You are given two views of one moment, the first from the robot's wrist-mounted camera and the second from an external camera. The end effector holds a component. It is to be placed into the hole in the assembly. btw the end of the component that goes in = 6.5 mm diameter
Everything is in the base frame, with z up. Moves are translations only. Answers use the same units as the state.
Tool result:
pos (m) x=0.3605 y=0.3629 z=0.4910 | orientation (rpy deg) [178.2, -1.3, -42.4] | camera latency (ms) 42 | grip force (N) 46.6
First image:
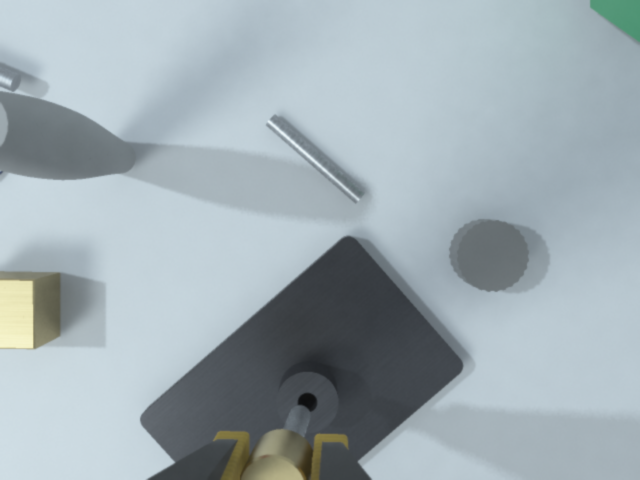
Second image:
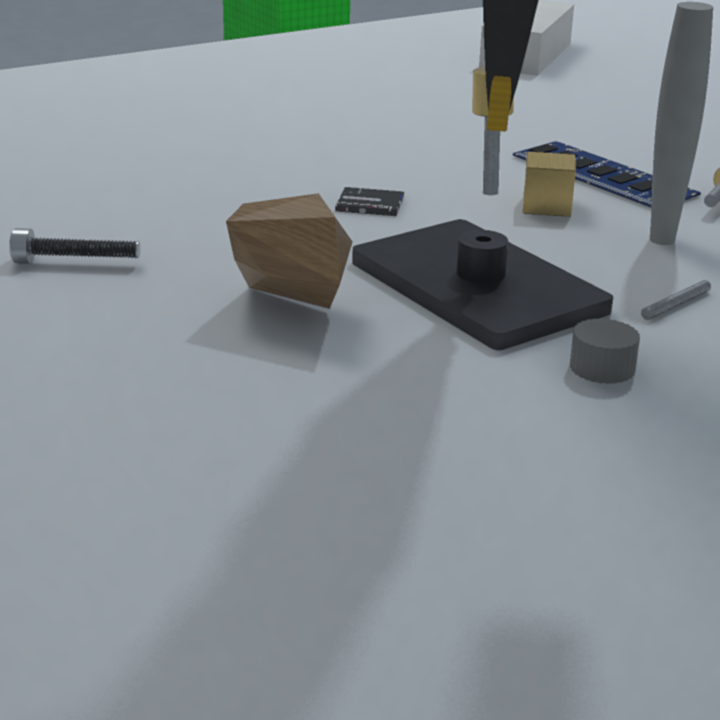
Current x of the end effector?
0.3605
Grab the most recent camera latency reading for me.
42 ms
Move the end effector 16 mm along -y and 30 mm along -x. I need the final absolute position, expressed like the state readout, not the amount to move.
x=0.3305 y=0.3469 z=0.4910
